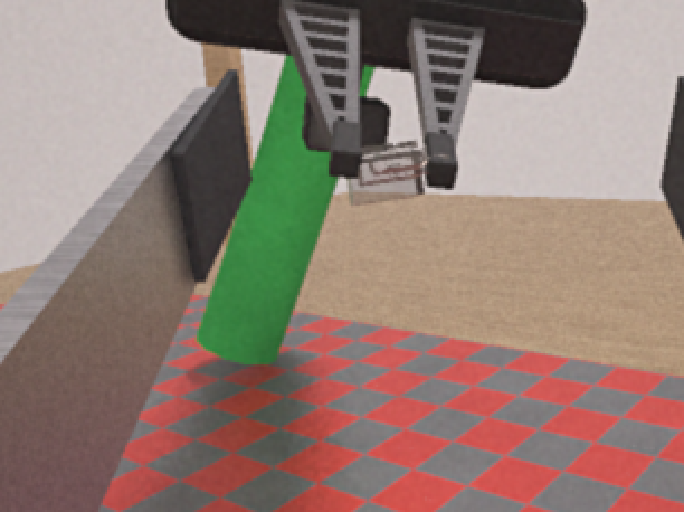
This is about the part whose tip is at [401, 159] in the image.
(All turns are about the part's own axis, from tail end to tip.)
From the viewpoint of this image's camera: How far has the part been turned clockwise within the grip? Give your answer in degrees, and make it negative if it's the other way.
-14.5
